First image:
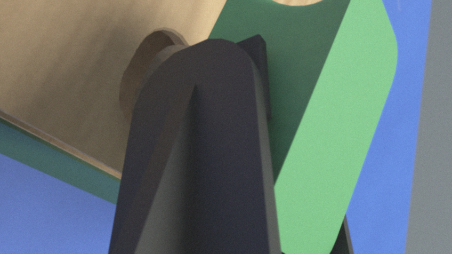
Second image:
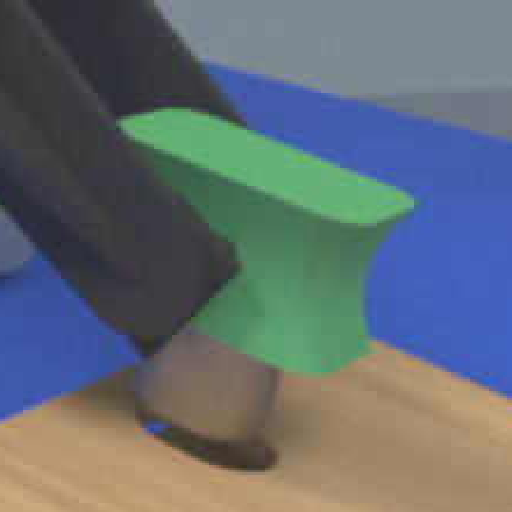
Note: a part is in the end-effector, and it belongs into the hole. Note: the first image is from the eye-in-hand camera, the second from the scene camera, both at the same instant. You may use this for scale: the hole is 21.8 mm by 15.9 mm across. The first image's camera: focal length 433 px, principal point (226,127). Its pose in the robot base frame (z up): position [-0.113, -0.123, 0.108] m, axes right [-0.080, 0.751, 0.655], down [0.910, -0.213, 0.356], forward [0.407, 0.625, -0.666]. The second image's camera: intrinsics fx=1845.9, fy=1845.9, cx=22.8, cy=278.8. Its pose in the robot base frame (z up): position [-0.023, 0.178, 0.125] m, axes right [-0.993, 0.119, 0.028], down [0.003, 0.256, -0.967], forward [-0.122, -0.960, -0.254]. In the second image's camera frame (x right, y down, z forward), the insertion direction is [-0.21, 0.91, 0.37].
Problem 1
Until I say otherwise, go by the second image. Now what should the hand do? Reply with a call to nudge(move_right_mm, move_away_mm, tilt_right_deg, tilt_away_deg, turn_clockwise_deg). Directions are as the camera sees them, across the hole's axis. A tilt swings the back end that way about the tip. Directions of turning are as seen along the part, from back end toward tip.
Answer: nudge(2.5, -0.4, 0, 0, 0)
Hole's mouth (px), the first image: (158,80)
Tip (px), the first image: (166,94)
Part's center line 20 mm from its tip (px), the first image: (242,107)
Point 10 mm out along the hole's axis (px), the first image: (192,85)
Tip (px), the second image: (196,409)
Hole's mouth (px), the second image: (207,435)
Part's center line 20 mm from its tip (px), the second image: (230,286)
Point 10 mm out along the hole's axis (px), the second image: (224,375)
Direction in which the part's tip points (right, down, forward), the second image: [-0.21, 0.91, 0.37]
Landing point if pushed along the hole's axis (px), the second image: (191,429)
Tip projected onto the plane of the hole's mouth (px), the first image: (155,92)
